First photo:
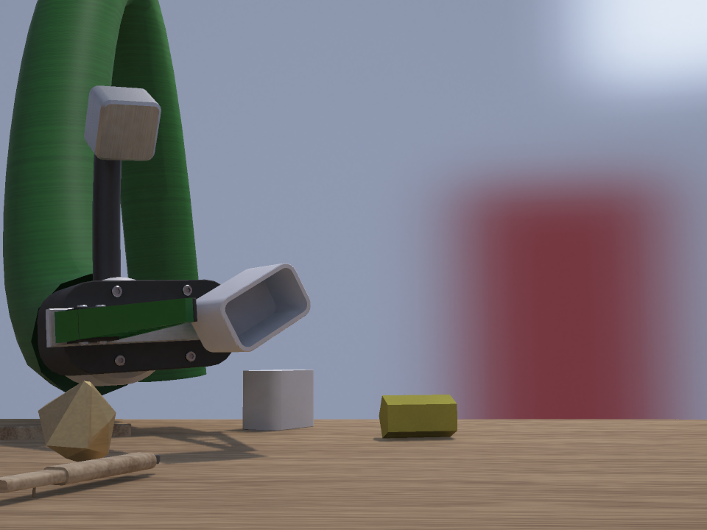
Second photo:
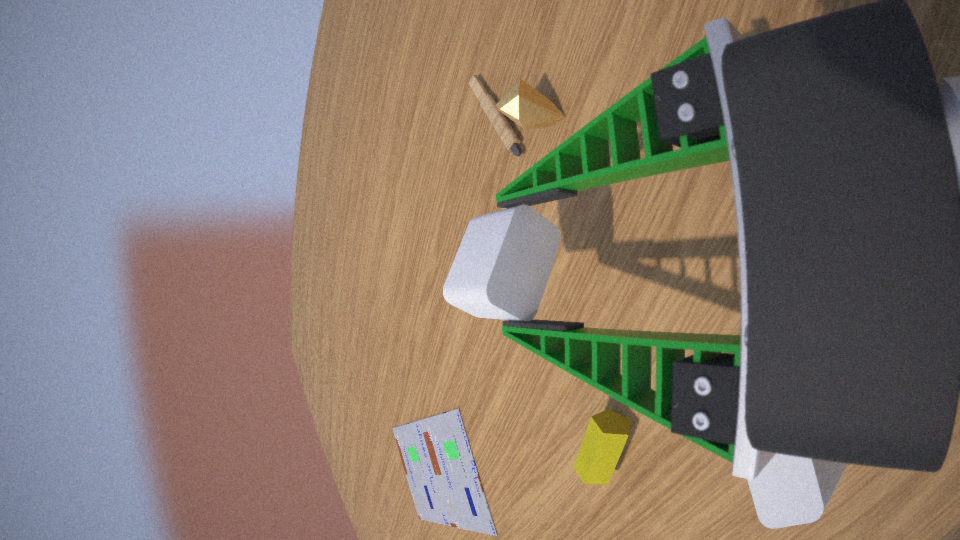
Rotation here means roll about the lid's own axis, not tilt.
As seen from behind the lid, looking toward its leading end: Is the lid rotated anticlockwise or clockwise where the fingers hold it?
clockwise

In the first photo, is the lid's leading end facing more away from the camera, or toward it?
toward
